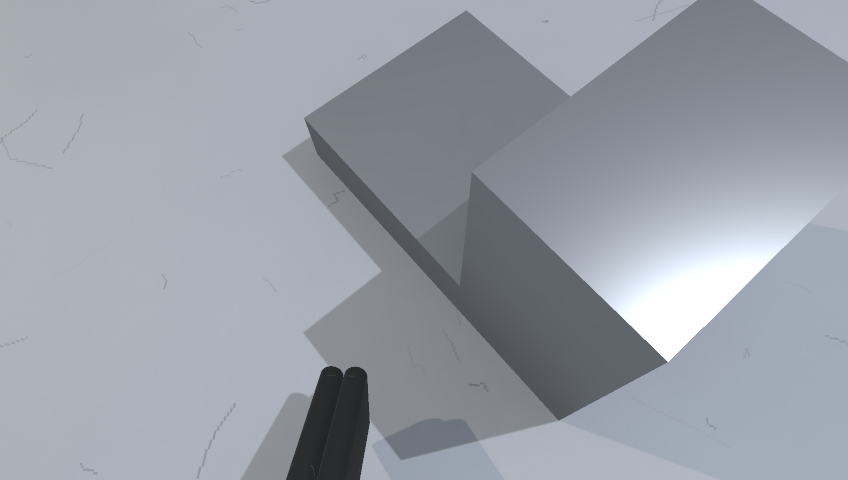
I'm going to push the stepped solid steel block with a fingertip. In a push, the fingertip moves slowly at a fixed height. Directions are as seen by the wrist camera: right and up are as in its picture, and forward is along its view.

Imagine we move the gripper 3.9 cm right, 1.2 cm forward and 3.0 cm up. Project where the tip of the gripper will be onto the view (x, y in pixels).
[531, 247]

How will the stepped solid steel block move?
It slides along with almost no turn.
